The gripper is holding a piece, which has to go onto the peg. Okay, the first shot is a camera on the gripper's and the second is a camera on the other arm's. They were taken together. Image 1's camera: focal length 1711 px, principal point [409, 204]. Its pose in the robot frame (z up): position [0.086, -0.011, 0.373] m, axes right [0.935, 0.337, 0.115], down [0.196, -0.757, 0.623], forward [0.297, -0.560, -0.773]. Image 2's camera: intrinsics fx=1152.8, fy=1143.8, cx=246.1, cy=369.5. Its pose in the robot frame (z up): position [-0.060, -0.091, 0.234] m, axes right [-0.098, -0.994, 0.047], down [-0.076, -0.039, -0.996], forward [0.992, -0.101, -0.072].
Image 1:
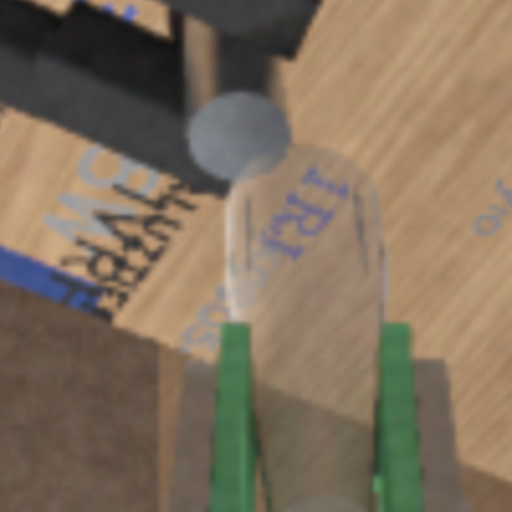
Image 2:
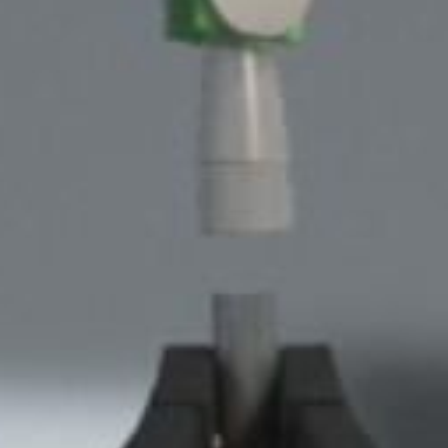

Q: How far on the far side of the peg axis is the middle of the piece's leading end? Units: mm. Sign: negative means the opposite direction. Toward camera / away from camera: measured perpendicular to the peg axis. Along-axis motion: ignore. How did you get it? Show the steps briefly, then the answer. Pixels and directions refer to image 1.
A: Image 1: leading end at [303, 210], peg at [240, 137]
Image 2: leading end at [244, 232], peg at [244, 290]
Let g be the gap along the axis, d the offset away from image 1's camera, and s the offset to the right in image 1
s ≈ 5.4 mm
In image 1 it looks 7.6 mm out along the axis: 0.53 g + 0.85 d - 0.03 s = 7.6
In image 2 it looks 9.5 mm out along the axis: 1.0 g + 0.01 d + 0.02 s = 9.5
Solving: g = 9.4 mm, d = 3.3 mm
So: 3.3
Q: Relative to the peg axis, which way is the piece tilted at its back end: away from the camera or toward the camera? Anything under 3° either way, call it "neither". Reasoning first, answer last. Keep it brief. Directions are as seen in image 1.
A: Leading end at [303, 210]
30 mm back along its center line: [315, 407]
If it were straight, that would be at [331, 412]
The difference has a component of 6.0 px toward the camera
At about 9.15 px/mm, that's 6.0 / 9.15 = 0.7 mm
Its back end leans asin(0.7 / 30) = 1° that way, so its leading end points away from the camera
So: neither
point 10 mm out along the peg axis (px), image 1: [245, 192]
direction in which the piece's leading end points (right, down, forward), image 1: [-0.09, -0.54, 0.84]
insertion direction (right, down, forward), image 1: [-0.13, -0.56, 0.82]
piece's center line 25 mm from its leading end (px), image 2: [239, 74]
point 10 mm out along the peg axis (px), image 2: [242, 227]
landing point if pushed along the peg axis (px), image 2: [246, 289]
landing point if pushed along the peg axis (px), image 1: [296, 158]
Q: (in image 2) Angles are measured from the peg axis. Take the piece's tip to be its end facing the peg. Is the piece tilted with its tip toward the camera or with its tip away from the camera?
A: It's tilted 3° with its tip away from the camera.
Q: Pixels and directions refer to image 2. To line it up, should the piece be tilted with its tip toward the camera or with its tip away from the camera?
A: Tilt it 3° with its tip toward the camera.
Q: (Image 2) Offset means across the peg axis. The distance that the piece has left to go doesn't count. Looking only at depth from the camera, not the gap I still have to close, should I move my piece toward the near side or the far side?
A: Toward the near side.
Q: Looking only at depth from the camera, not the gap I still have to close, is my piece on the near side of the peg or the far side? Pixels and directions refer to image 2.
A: It's on the far side.
